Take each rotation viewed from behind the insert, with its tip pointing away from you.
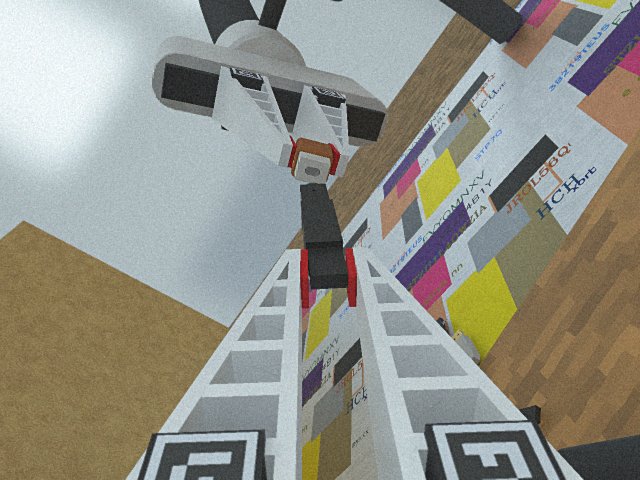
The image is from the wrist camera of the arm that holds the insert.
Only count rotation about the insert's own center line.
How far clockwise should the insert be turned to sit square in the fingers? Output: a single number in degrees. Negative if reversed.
0
